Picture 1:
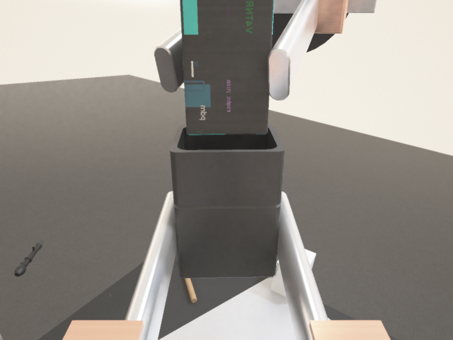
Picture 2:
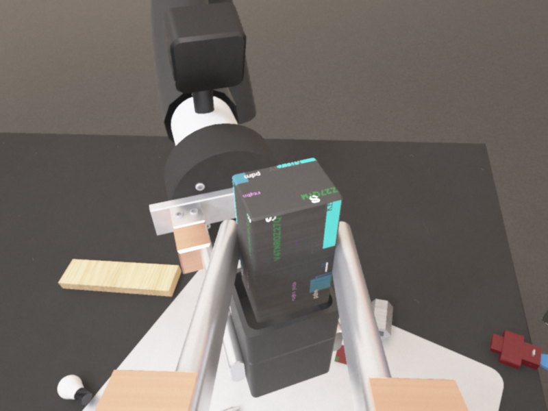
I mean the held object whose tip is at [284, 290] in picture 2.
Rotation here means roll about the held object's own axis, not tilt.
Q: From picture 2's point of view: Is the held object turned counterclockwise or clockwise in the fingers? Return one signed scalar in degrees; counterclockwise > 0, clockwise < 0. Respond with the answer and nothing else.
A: +21

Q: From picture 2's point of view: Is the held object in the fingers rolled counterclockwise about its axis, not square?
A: Yes

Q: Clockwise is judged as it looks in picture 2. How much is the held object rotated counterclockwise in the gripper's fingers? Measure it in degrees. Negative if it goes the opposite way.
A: +21
